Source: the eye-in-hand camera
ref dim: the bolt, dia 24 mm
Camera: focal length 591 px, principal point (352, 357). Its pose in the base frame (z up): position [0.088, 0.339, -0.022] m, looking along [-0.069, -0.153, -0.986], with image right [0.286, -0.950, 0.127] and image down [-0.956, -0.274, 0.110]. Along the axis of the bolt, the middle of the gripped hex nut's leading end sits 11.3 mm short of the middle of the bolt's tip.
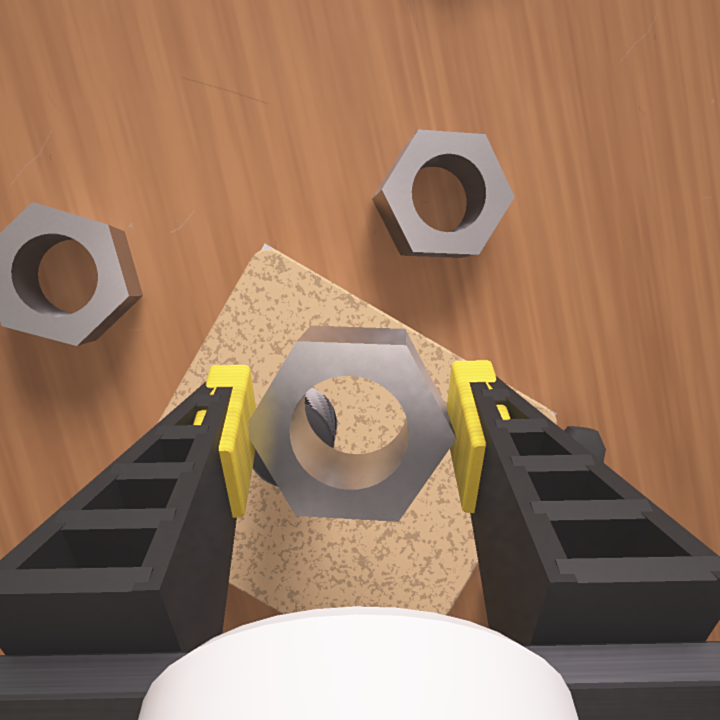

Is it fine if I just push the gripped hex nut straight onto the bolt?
Not yet. Swing the gripped hex nut's back end 4.8° right and 9.9° up in the image, pivoting on its leading end. Shift the gripped hex nut 17 mm left and 12 mm down in the image. Then guide it straight on.
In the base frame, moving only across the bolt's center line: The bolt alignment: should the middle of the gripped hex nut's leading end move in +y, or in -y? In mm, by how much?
+y, 13 mm
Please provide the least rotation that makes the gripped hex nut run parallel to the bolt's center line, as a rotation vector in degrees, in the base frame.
[2, 11, -2]
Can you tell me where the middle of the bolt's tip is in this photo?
(289, 445)
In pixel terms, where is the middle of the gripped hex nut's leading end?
(355, 405)
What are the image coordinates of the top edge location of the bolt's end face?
(288, 404)
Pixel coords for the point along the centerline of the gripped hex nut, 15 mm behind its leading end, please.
(350, 425)
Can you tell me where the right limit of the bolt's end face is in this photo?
(330, 445)
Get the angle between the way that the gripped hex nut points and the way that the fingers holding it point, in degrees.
24.7°
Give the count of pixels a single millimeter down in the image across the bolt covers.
3.8
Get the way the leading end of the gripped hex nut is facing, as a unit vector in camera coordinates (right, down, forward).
[0.08, -0.21, 0.97]
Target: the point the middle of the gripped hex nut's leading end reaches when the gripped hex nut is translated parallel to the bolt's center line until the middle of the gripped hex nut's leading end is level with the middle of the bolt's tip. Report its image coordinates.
(355, 400)
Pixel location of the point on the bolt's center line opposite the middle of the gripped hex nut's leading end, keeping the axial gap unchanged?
(284, 454)
